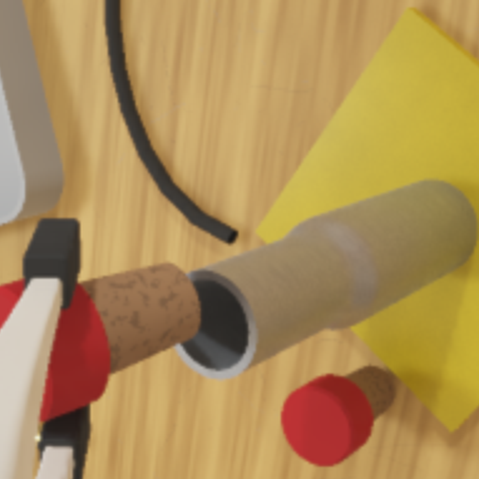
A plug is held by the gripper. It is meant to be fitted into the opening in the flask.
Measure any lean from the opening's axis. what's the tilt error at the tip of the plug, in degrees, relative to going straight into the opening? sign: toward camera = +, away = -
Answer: +14.6°

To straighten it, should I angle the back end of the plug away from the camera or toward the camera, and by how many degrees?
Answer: Toward the camera, 14.6 degrees

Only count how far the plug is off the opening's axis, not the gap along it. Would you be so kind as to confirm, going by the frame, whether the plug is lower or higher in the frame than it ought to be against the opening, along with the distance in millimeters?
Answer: Higher, 7.0 mm

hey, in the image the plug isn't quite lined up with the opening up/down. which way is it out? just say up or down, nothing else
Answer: up

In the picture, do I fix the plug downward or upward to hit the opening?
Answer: Fix it downward in the picture.
